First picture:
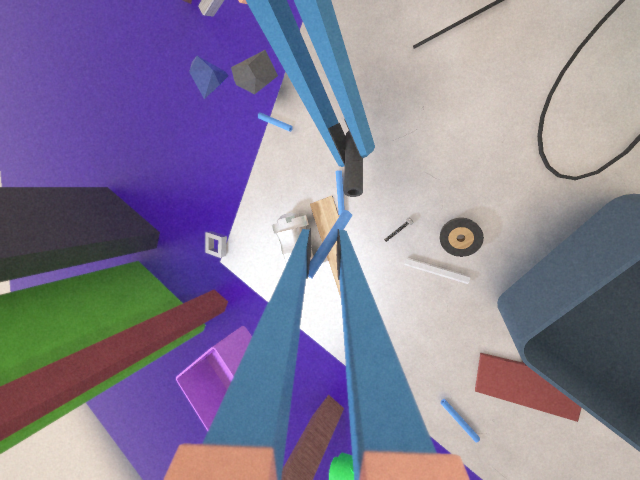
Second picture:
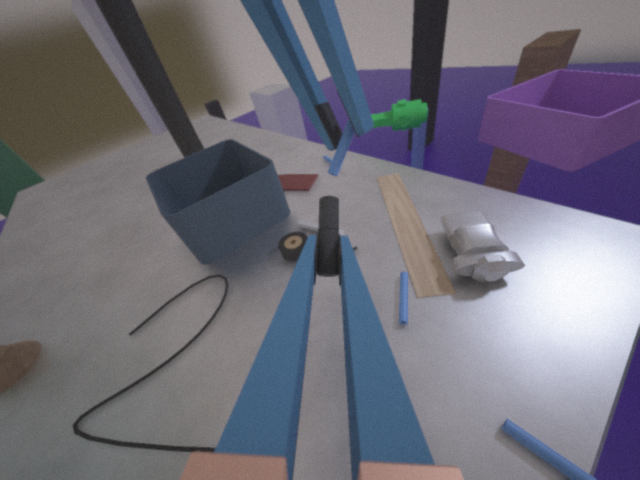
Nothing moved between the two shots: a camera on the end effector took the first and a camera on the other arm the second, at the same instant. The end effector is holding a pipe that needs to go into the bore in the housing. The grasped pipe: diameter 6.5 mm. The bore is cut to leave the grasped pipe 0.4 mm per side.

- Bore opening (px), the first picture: [353, 192]
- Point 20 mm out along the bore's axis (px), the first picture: [352, 221]
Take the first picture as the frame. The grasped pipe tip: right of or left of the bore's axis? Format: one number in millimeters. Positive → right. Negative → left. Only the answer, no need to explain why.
-3.2
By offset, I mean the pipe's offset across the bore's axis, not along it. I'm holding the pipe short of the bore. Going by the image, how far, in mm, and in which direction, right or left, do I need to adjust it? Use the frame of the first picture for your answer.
3.2 mm, right
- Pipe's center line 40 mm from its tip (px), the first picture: [312, 267]
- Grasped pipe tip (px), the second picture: [332, 174]
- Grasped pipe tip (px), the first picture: [347, 213]
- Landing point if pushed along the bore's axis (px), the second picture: [331, 197]
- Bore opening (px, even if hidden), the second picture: [329, 200]
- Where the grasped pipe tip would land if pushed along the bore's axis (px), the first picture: [348, 190]
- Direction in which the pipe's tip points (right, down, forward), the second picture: [-0.37, 0.92, 0.07]
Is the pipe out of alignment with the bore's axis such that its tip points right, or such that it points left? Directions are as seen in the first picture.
Right
